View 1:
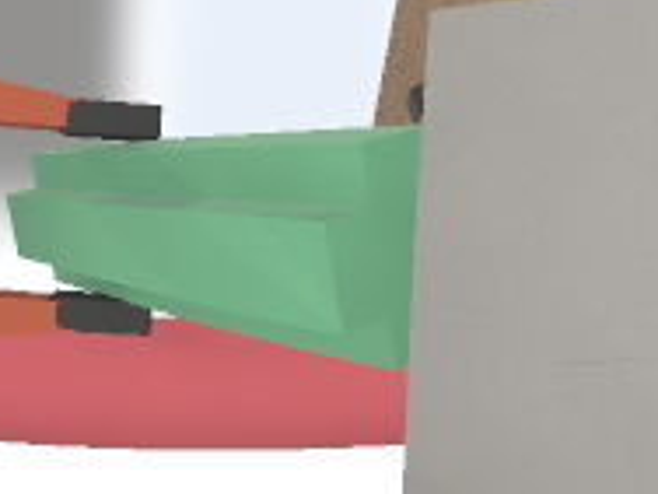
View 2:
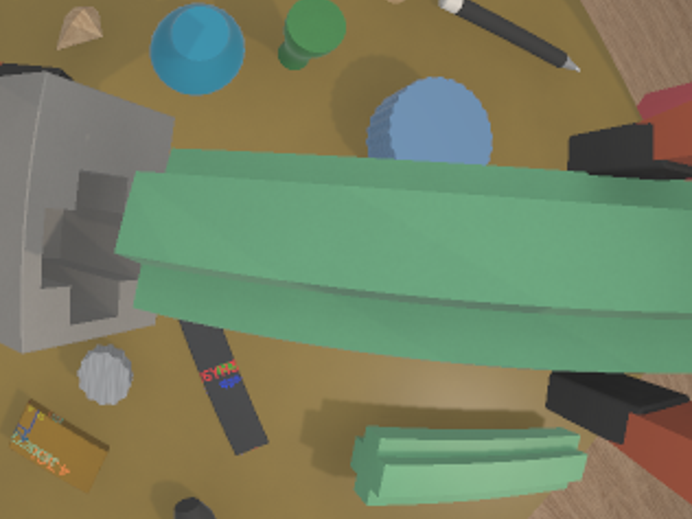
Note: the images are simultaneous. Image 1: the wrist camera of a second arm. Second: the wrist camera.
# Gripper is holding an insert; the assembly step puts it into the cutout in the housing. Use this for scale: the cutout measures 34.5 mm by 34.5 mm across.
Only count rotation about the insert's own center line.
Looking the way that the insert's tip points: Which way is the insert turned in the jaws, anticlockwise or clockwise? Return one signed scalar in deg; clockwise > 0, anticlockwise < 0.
15.8
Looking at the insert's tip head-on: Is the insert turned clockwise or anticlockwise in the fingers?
Anticlockwise
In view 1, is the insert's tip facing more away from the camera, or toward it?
Toward
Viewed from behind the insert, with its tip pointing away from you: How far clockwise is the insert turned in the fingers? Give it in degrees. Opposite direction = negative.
15.8
